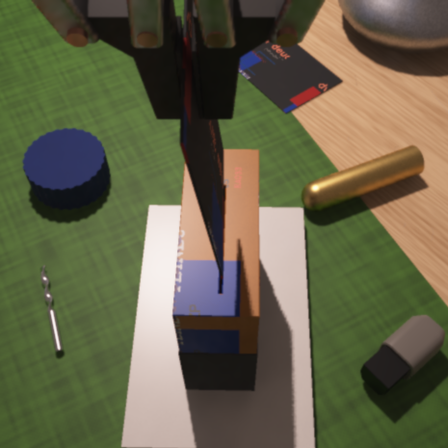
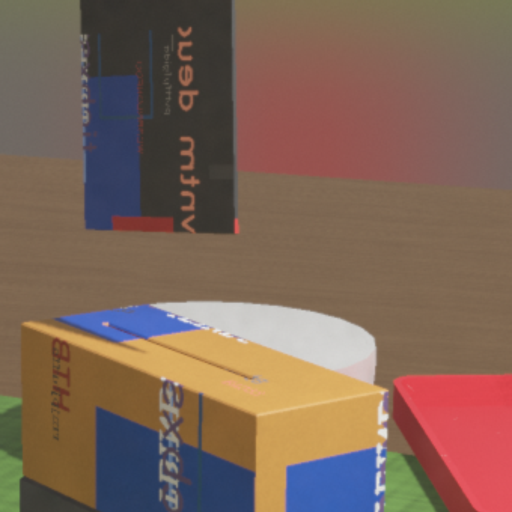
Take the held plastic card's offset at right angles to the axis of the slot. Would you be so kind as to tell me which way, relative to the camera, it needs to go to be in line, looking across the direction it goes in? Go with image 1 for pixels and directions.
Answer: Away from the camera

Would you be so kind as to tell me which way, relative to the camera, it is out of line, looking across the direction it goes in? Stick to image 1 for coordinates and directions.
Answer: Toward the camera

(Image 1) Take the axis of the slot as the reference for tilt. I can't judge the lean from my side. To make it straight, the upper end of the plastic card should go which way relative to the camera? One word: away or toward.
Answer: away

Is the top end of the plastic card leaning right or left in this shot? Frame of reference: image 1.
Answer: Left.

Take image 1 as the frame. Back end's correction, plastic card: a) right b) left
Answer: a

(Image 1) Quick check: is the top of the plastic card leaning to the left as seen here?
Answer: Yes.
